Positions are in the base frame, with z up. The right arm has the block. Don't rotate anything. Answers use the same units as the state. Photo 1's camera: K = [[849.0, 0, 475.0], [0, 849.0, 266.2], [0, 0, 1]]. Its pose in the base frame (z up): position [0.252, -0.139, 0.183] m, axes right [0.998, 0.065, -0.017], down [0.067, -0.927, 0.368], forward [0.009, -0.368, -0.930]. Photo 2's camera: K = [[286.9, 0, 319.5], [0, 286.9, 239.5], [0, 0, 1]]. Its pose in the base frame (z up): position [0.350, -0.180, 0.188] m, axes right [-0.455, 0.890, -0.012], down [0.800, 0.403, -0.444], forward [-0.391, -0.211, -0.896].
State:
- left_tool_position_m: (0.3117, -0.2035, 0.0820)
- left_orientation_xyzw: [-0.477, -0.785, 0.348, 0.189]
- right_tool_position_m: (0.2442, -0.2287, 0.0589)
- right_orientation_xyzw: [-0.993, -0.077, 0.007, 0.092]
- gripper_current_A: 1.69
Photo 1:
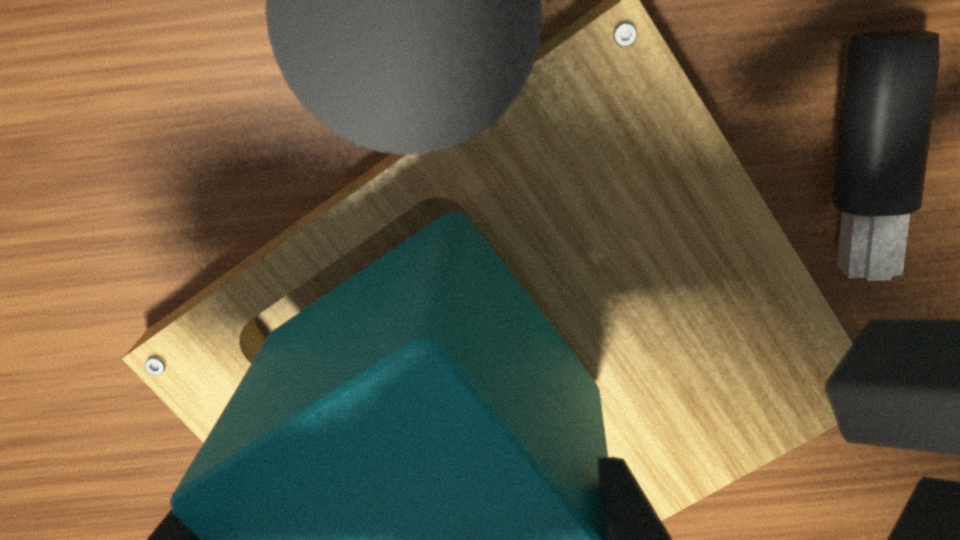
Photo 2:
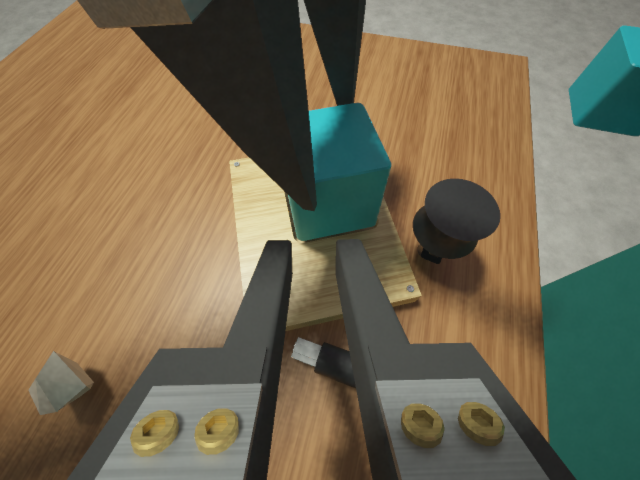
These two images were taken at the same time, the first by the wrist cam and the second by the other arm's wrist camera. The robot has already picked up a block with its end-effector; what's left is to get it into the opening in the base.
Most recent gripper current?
1.69 A
